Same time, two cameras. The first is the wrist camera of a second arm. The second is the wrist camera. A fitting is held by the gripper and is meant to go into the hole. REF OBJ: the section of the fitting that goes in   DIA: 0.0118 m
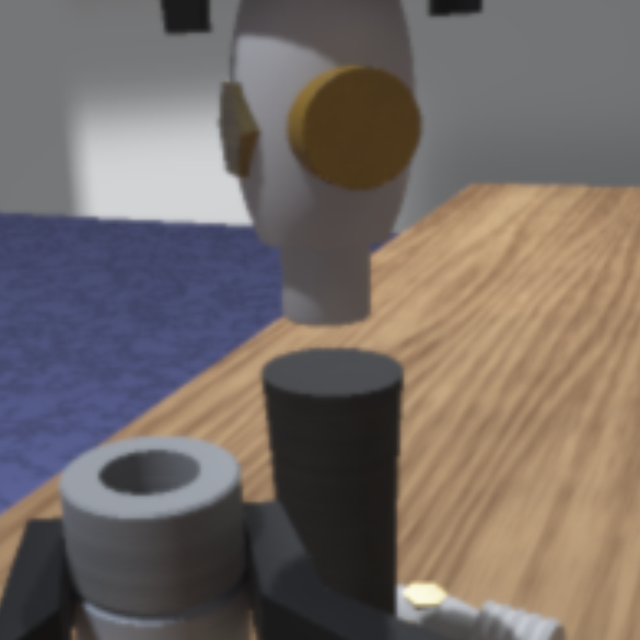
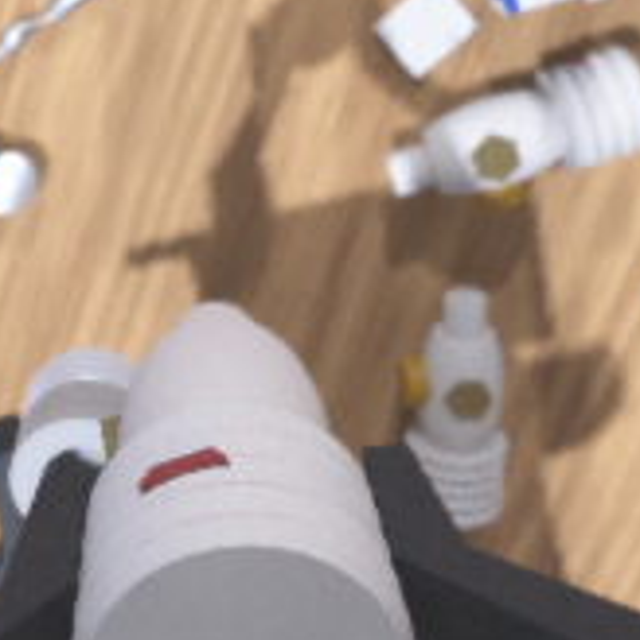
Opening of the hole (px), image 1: [149, 471]
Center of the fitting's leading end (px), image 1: [326, 315]
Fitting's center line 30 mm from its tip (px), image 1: [320, 94]
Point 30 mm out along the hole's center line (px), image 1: [128, 223]
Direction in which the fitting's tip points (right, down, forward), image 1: [0.07, 0.98, 0.20]
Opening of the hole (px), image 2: [81, 482]
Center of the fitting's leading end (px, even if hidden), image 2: [214, 341]
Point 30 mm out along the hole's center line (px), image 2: [64, 616]
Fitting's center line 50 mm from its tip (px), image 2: [233, 558]
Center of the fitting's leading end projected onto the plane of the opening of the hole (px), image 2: [212, 308]
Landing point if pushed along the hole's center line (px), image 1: [329, 384]

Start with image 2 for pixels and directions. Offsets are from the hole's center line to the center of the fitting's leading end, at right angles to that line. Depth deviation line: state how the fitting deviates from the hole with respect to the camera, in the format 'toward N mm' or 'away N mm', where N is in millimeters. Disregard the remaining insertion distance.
toward 29.6 mm

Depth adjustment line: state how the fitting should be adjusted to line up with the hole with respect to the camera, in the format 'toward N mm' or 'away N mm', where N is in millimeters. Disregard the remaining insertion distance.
away 29.6 mm

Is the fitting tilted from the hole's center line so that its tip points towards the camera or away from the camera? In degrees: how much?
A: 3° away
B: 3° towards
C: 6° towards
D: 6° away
A

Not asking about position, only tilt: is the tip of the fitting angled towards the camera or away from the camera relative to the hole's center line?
Away

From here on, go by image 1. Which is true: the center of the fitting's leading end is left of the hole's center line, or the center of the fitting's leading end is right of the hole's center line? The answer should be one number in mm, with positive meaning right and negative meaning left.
23.5
